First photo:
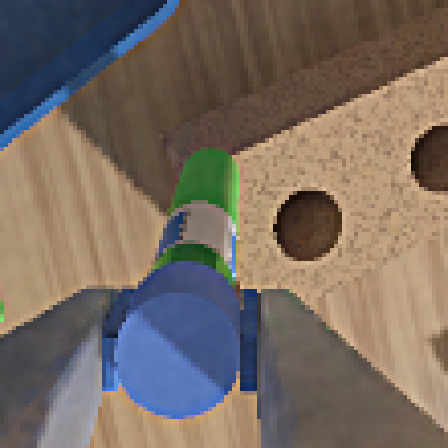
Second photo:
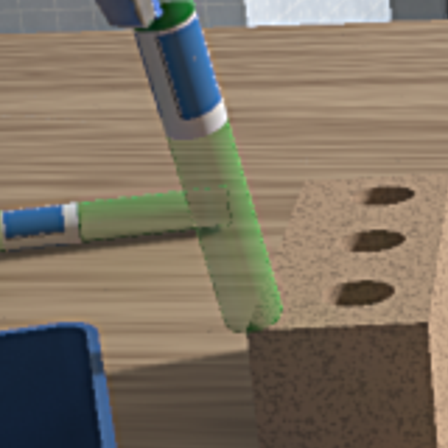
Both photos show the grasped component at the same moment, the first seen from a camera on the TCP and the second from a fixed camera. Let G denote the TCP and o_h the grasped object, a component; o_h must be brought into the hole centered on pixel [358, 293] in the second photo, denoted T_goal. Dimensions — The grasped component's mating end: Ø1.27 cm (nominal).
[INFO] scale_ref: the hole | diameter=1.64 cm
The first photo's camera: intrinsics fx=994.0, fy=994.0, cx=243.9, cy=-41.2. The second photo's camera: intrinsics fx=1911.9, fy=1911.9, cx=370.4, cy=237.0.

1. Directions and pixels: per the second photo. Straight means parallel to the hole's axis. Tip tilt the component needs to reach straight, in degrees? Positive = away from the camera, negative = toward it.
-13°
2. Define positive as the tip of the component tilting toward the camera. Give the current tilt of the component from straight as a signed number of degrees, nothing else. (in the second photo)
-13
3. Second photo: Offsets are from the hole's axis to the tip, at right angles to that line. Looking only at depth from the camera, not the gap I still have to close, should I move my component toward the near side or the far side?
Toward the far side.
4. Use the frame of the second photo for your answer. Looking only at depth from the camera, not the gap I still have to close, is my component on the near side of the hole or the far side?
It's on the near side.
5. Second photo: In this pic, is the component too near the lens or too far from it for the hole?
Too near
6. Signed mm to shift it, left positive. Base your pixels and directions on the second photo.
-22.7 mm
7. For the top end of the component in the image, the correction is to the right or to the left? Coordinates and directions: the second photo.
right
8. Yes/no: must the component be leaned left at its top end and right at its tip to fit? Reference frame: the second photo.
no
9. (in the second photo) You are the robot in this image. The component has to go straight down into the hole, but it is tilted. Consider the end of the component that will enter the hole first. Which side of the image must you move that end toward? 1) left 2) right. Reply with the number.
1
